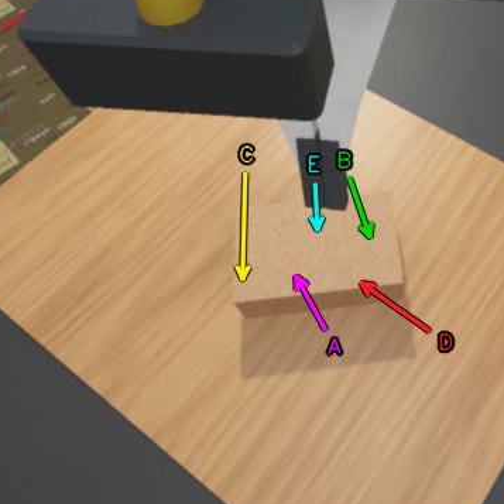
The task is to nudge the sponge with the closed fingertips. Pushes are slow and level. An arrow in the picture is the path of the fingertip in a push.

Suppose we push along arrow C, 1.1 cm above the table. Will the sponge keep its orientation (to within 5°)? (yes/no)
no
